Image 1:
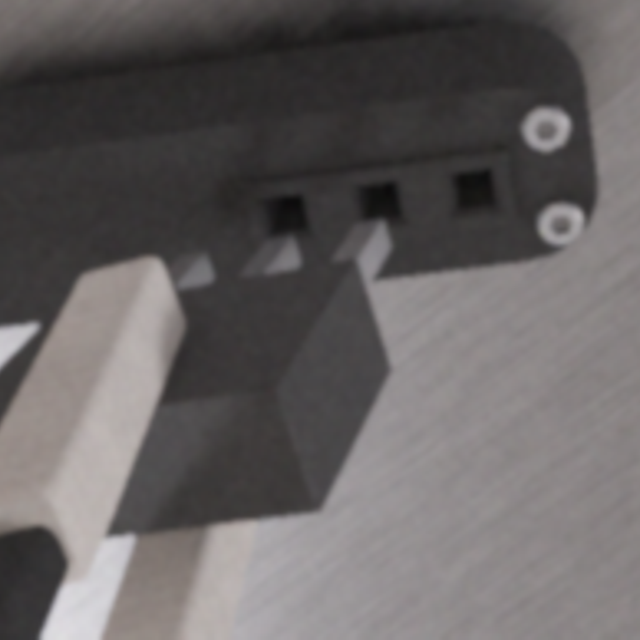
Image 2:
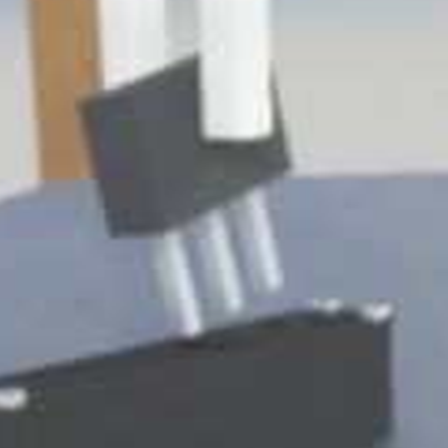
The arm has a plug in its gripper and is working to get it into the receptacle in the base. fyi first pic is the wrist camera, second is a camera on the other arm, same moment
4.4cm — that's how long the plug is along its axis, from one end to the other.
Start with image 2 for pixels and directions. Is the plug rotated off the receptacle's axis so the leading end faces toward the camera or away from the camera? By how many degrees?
Away, 4.5°
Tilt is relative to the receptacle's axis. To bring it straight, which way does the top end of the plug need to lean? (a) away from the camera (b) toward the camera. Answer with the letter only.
a
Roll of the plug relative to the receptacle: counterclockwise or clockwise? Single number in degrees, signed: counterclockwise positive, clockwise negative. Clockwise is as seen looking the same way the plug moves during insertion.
7.9
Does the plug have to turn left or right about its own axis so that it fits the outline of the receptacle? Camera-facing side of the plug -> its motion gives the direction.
Left
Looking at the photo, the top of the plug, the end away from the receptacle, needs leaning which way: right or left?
right
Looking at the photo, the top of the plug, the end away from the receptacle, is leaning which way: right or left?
left
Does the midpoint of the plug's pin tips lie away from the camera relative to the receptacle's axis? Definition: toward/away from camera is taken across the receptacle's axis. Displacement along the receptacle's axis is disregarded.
No
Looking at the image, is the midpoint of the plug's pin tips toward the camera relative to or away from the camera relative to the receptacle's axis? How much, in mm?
Toward, 9.5 mm
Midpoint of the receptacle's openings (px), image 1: (379, 204)
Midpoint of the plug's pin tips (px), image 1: (283, 251)
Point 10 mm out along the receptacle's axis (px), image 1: (371, 245)
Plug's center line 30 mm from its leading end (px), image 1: (181, 390)
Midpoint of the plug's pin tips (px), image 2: (229, 310)
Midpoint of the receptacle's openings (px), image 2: (269, 326)
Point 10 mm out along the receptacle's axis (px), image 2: (267, 272)
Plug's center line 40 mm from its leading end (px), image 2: (177, 92)
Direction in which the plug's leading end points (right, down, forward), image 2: [0.25, 0.91, 0.34]
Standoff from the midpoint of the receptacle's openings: 5.1 mm
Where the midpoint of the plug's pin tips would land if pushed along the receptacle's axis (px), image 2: (230, 337)
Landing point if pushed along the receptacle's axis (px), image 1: (290, 230)
